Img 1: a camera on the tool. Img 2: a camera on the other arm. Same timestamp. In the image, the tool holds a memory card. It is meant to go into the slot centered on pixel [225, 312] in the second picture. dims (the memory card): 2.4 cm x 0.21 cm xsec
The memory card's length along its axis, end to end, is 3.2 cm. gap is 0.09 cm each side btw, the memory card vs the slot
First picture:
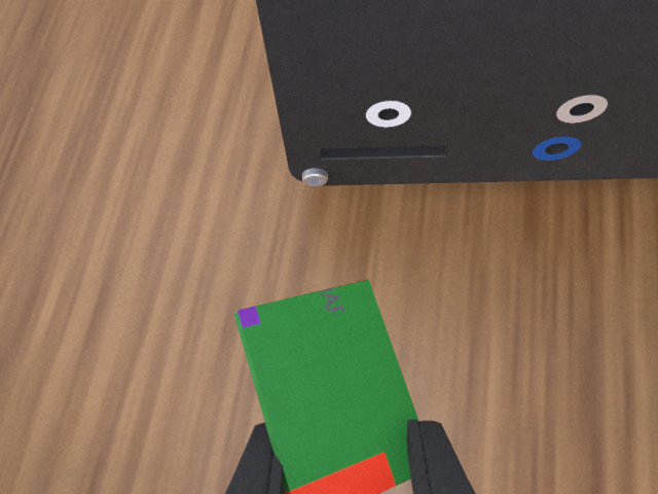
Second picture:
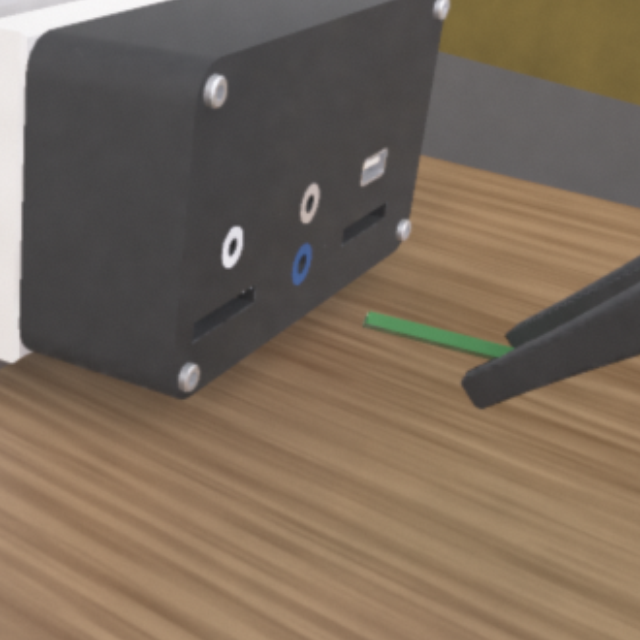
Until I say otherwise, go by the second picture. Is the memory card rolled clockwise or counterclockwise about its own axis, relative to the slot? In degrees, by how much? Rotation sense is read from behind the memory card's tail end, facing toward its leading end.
25° clockwise
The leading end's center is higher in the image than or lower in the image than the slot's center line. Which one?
higher
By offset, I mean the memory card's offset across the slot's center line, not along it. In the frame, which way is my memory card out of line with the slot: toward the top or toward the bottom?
top
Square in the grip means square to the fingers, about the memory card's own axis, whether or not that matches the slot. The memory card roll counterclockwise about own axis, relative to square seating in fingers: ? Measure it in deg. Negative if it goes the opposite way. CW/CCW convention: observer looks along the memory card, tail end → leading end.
-26
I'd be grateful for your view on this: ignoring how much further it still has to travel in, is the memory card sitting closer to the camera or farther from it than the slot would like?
closer
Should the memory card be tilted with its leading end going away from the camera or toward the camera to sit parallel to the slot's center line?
away
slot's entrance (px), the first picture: (384, 152)
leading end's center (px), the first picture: (304, 295)
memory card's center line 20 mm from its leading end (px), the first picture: (343, 416)
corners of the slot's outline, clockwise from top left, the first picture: (320, 149), (449, 146), (445, 156), (321, 159)
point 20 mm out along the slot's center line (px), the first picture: (388, 243)
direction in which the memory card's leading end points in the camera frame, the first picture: [-0.31, -0.92, 0.25]
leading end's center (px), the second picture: (365, 319)
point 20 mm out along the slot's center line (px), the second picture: (319, 339)
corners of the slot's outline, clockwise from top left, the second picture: (194, 323), (256, 284), (254, 302), (192, 342)
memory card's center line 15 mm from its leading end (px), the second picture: (454, 342)
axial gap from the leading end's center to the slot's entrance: 33.7 mm
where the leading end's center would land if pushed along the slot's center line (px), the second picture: (193, 273)
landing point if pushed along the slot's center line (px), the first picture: (305, 119)
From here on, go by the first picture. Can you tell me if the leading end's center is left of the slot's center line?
yes
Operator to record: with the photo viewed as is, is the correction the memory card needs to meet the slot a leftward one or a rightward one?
Rightward
